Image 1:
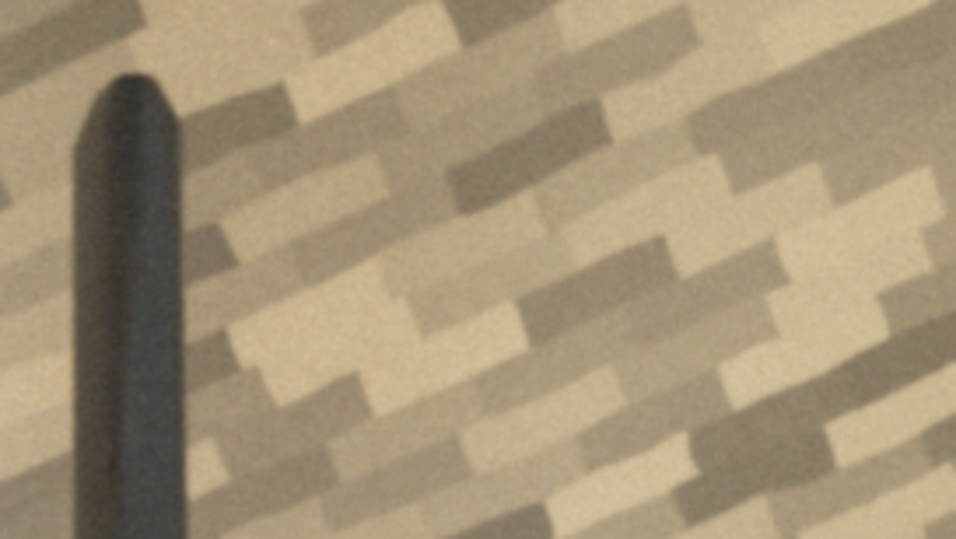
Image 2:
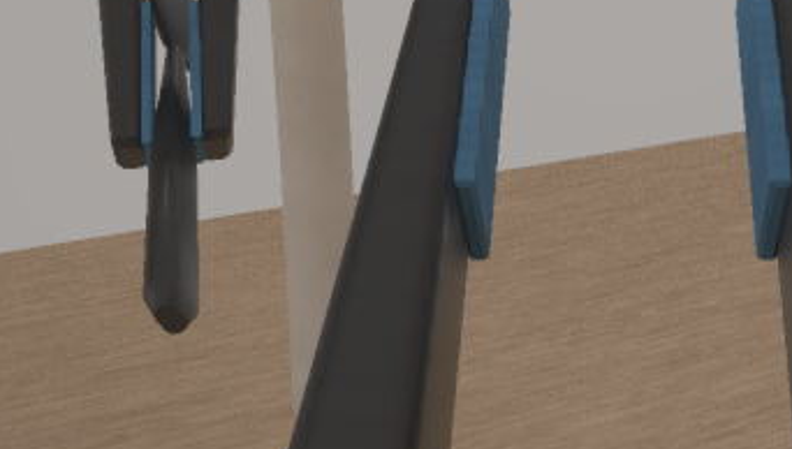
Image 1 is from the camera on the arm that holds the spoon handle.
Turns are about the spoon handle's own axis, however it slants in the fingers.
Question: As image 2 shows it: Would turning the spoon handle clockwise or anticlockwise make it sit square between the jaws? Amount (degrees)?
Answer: clockwise, 27°
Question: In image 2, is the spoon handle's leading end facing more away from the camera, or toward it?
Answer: toward
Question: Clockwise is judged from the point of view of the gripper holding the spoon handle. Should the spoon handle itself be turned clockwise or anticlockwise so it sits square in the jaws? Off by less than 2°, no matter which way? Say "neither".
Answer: anticlockwise
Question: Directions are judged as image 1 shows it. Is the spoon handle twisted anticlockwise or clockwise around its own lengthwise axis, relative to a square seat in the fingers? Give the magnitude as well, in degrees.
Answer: clockwise, 27°
